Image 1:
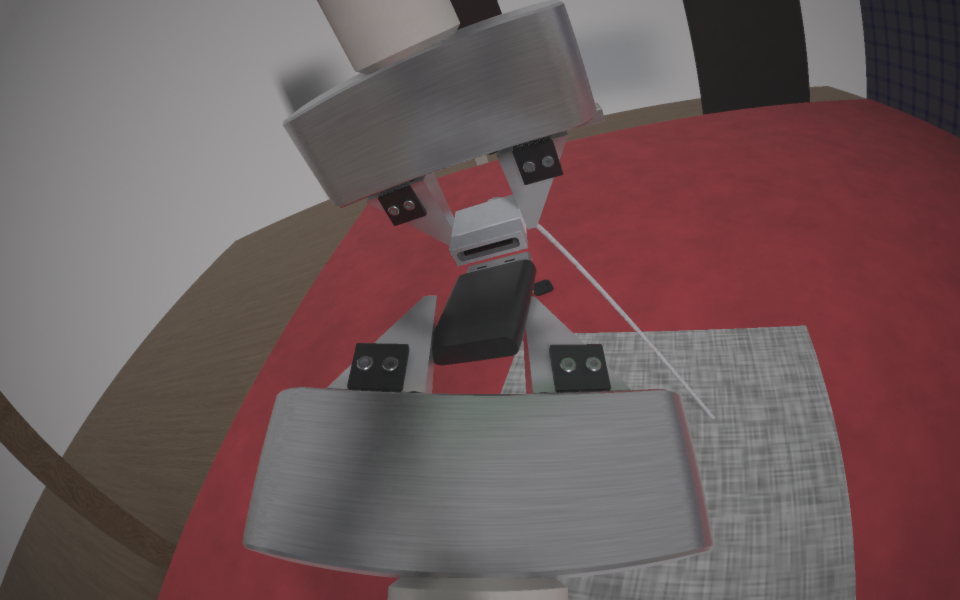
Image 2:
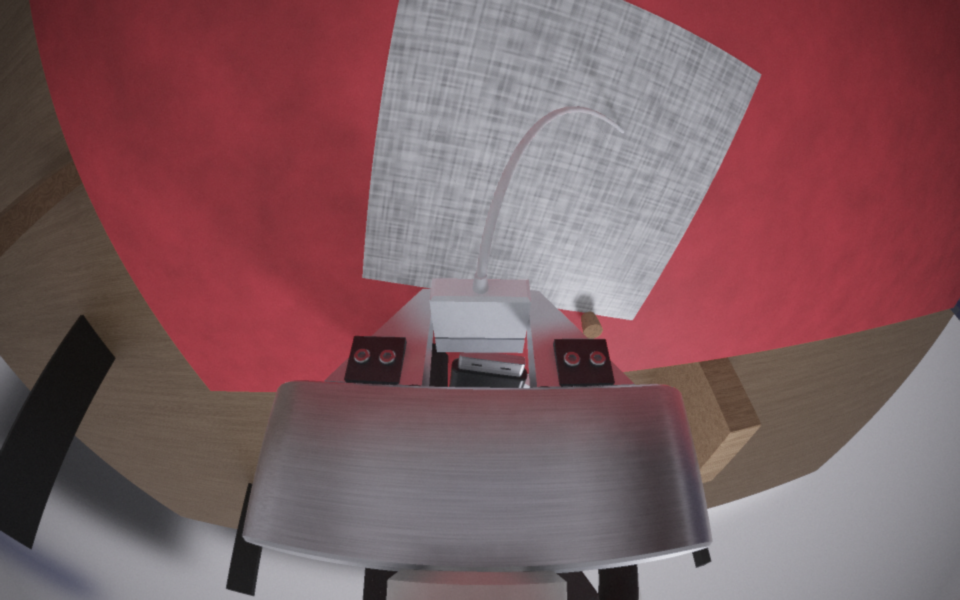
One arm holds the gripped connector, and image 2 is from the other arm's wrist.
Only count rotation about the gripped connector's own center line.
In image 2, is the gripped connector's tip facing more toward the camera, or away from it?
toward
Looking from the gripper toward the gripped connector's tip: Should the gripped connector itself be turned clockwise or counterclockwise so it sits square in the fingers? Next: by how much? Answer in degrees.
clockwise, 24.9 degrees
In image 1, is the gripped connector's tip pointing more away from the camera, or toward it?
away
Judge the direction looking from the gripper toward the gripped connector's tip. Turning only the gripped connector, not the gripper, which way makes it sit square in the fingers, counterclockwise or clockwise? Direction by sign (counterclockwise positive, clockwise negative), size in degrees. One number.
-24.9
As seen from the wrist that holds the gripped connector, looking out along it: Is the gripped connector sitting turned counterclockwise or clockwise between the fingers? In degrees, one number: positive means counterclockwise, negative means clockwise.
24.9
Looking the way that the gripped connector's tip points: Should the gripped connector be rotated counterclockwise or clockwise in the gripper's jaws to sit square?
clockwise
